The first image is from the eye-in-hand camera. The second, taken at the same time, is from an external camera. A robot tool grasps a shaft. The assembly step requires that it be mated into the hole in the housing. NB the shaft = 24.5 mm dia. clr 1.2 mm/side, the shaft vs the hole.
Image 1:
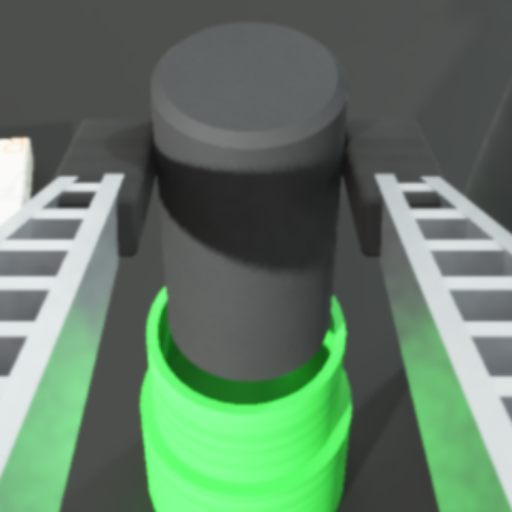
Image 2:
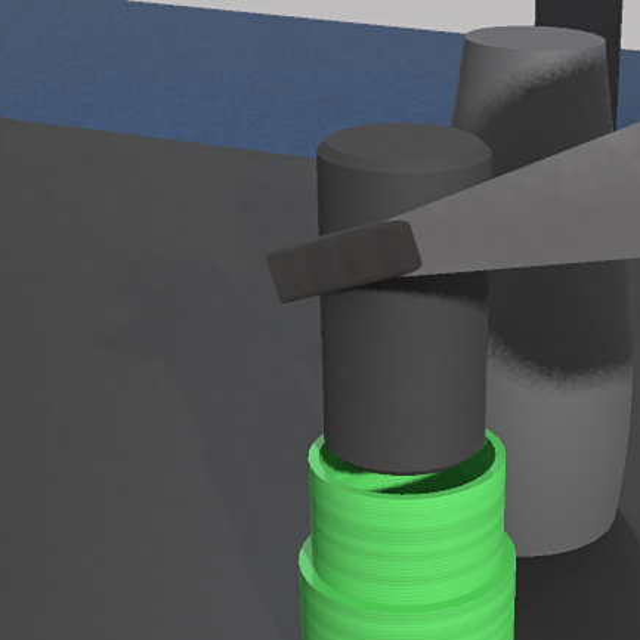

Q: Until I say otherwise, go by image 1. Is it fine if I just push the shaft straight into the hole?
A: No. Shift the shaft 1 mm toward the viewer. Then push it straight in.
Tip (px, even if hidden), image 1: [249, 317]
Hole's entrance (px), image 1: [246, 327]
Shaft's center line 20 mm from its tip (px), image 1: [249, 225]
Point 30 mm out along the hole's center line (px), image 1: [245, 184]
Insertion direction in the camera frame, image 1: [0.00, 0.80, 0.60]
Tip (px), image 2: [405, 443]
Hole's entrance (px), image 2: [407, 453]
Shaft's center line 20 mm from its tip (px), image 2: [404, 321]
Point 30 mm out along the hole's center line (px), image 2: [407, 266]
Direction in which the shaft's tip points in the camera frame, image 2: [-0.04, 0.92, 0.38]
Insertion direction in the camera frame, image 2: [-0.04, 0.92, 0.38]
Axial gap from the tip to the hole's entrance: 1 mm
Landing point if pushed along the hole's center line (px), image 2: [405, 450]
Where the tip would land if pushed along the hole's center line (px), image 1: [249, 322]
